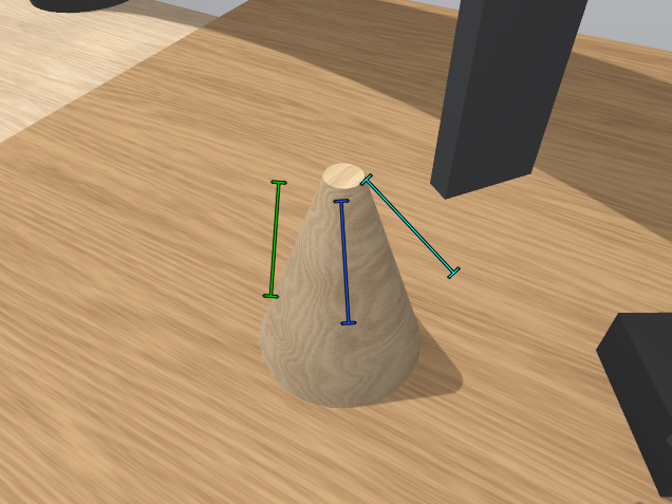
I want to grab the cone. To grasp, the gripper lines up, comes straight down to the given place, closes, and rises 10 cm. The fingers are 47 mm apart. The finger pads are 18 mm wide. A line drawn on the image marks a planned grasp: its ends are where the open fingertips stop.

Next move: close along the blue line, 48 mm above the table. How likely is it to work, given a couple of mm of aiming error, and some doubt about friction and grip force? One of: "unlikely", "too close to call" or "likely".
likely
